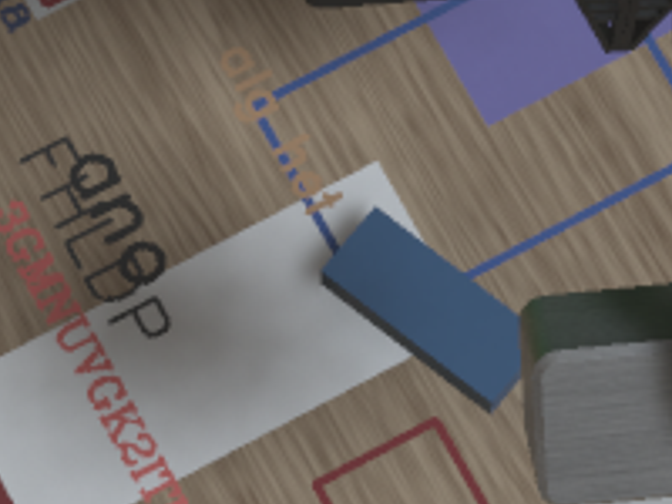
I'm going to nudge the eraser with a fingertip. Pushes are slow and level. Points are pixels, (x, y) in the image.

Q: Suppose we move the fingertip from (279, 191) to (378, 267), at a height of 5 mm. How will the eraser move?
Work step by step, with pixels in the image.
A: In the image, it goes mostly right.
The center of mass is at (433, 310).
The push's line passes through the center of mass.
Pushing right, through the center of mass, slides it with almost no turn.
Answer: It slides along with almost no turn.
